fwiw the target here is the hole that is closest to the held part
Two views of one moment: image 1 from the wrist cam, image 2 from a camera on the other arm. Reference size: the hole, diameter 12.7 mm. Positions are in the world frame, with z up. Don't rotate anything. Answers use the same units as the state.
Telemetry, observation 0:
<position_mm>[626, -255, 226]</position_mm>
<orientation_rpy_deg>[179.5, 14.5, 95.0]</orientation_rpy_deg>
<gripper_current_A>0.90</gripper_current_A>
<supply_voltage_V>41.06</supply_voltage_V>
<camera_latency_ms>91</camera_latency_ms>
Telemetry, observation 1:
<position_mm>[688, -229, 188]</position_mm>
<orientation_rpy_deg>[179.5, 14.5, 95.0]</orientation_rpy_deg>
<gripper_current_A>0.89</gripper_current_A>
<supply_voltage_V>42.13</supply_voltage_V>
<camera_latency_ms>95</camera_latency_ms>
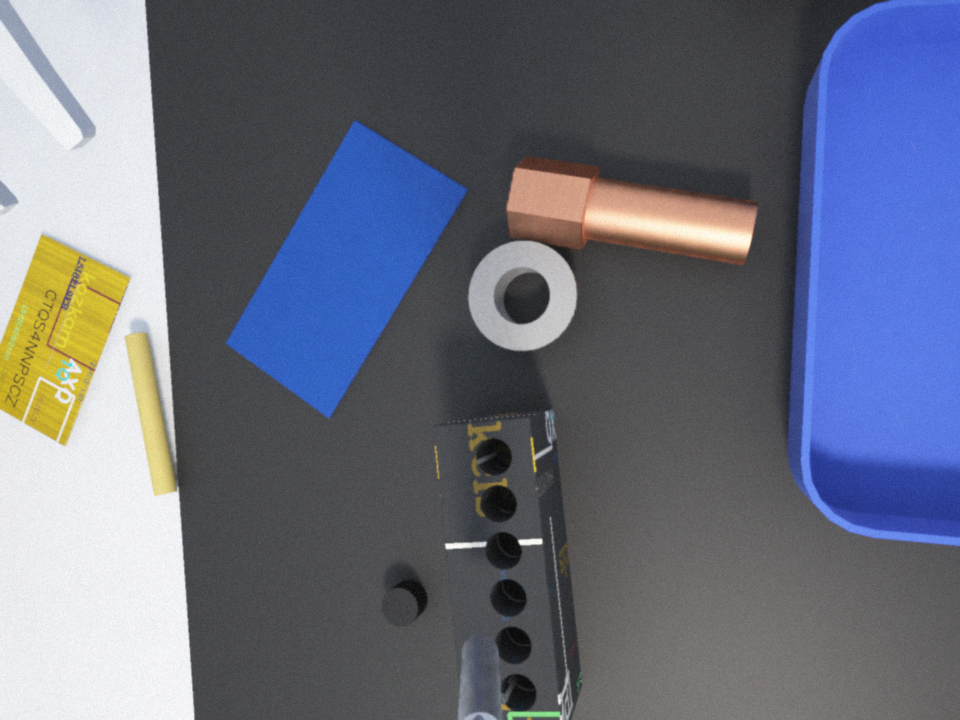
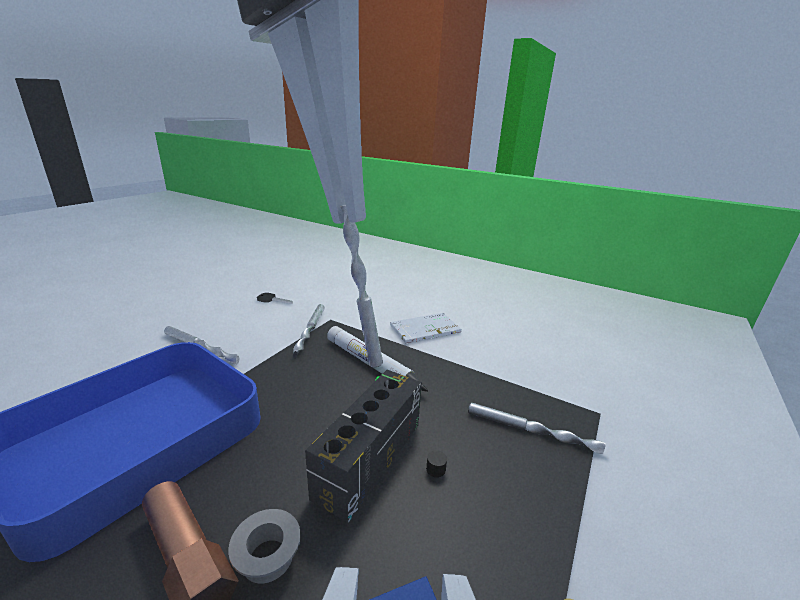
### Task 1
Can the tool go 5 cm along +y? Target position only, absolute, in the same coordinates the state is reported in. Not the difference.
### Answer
[688, -179, 188]
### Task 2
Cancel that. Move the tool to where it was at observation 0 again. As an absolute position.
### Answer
[626, -255, 226]
